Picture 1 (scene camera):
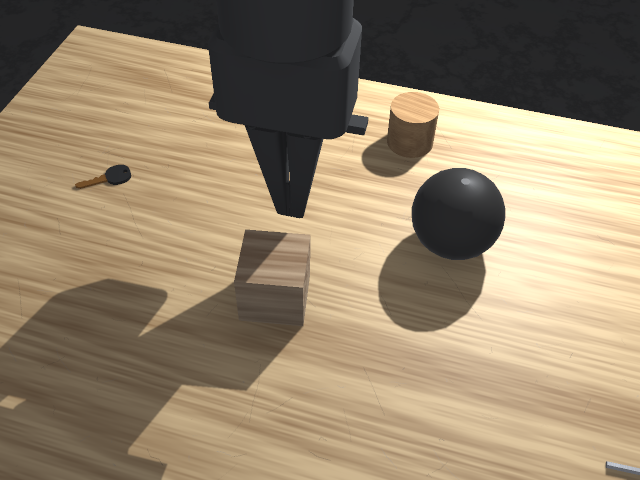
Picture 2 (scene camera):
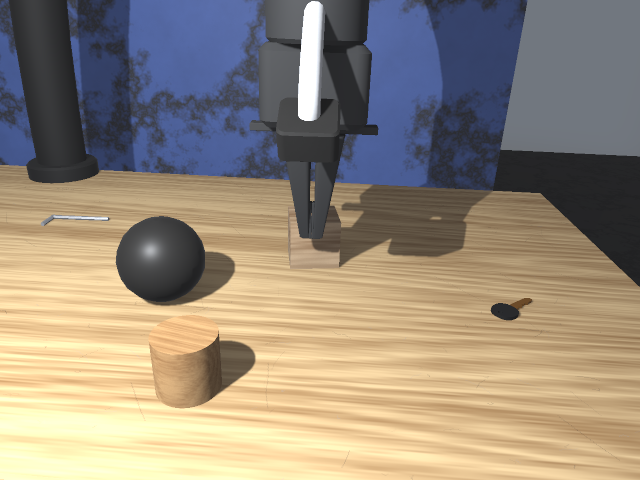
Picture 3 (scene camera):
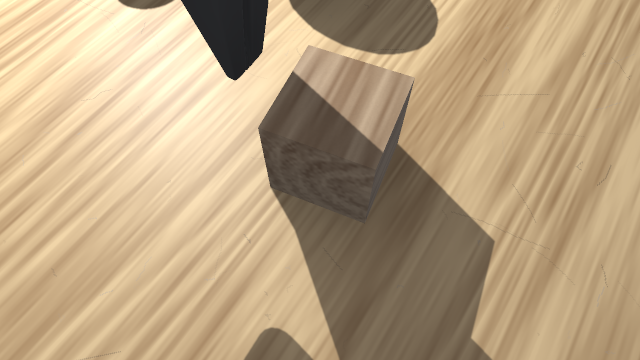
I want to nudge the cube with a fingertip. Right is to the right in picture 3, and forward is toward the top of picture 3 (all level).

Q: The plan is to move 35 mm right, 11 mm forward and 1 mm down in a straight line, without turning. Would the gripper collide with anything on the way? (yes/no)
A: yes
